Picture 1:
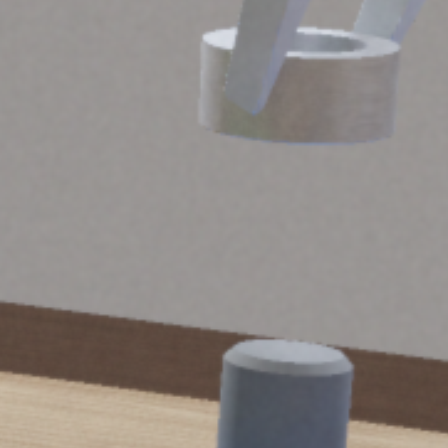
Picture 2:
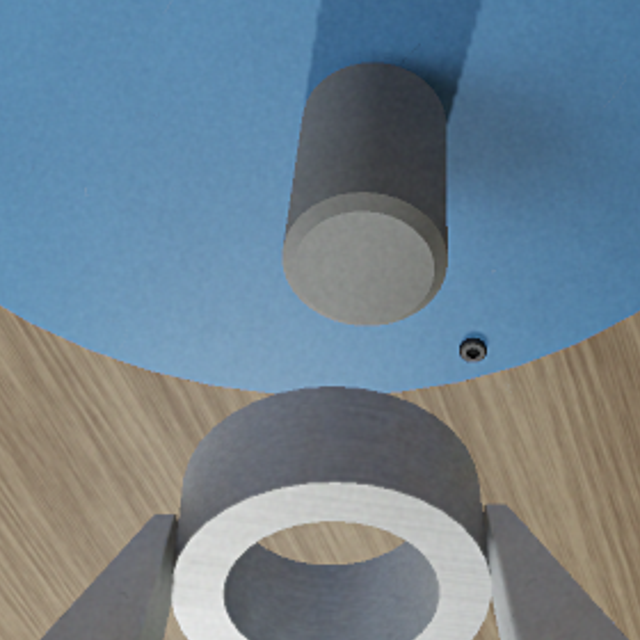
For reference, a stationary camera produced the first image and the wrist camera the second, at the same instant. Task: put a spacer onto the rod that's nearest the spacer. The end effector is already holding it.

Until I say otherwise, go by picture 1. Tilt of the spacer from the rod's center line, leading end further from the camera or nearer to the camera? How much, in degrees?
3.0 degrees further
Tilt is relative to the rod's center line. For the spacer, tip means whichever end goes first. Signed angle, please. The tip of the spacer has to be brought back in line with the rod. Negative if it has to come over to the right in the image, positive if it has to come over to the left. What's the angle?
1.9°
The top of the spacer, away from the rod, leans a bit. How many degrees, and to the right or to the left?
1.9° to the left
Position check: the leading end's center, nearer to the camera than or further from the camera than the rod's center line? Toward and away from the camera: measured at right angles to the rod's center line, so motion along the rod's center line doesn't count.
further
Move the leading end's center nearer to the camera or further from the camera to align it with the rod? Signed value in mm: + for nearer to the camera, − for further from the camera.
4.2
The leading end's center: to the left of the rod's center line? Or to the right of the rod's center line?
left
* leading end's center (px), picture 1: x=297, y=126
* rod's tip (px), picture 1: x=289, y=351
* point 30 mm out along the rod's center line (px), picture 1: x=302, y=197
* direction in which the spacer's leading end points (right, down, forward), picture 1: [-0.05, 0.98, 0.17]
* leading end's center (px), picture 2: x=331, y=496
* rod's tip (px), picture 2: x=364, y=269
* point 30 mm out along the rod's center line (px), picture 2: x=354, y=404
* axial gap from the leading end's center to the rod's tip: 43.1 mm
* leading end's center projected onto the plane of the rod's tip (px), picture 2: x=348, y=290
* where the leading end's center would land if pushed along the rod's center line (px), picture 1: x=278, y=345
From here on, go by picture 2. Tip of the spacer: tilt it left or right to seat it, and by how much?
Right by 3.6°
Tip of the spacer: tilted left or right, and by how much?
Left by 3.6°
